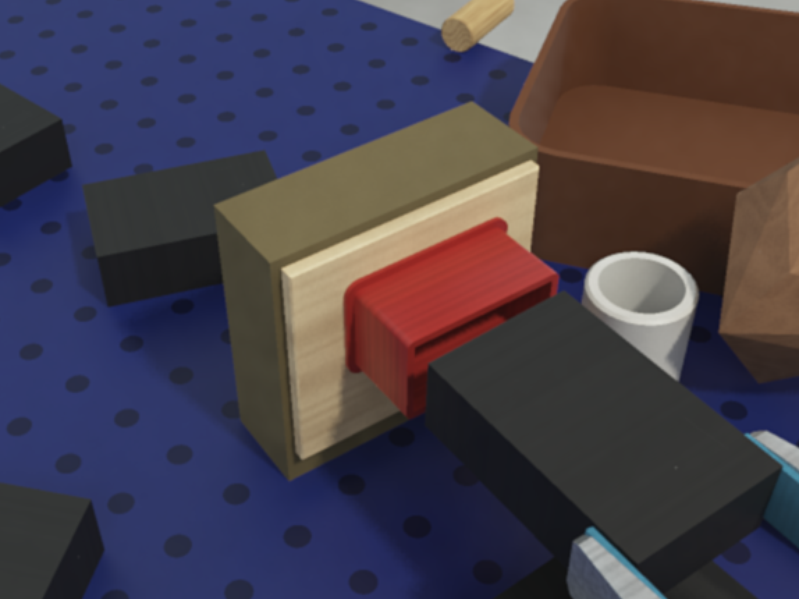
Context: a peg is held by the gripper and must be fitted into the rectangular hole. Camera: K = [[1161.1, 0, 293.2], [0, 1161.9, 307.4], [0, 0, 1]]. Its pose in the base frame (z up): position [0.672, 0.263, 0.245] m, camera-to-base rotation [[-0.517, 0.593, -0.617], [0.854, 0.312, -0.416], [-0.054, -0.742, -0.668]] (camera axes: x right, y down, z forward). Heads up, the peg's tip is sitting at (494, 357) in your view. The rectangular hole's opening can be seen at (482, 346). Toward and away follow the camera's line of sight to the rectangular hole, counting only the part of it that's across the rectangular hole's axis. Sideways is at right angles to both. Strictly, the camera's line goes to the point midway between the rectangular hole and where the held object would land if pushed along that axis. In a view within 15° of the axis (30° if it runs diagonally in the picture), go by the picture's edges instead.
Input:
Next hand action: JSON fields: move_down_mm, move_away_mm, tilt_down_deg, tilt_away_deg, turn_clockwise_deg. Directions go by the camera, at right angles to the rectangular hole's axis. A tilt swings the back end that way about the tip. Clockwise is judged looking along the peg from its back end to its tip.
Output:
{"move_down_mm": -0.1, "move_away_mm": 4.9, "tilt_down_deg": 0, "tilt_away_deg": -3, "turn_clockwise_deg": 1}

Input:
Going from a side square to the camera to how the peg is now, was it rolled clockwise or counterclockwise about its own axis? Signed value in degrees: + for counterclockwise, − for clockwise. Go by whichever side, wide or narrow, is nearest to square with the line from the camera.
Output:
-34

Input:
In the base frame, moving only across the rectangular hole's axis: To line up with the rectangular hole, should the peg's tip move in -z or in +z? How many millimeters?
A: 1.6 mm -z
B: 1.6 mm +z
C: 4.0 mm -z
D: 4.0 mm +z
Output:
C

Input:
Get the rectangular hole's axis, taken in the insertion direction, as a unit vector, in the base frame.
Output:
[-0.46, -0.89, 0.00]

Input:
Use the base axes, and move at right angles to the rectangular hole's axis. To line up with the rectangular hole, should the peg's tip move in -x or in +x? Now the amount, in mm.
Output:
2.5 mm -x

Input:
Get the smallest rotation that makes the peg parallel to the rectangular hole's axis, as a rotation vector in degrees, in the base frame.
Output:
[2, -1, -2]

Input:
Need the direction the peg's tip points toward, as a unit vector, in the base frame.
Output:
[-0.43, -0.90, 0.03]

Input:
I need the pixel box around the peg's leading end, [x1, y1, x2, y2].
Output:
[424, 290, 563, 425]

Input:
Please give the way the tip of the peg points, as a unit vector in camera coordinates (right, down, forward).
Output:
[-0.55, -0.56, 0.62]

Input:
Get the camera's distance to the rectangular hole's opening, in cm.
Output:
24.7 cm

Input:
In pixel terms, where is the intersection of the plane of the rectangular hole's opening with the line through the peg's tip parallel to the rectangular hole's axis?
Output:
(472, 338)

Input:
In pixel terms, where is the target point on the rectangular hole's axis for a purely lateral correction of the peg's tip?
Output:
(504, 365)

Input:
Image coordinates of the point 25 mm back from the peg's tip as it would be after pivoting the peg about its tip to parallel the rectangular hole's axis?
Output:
(578, 434)

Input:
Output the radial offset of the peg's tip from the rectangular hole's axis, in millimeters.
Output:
4.9
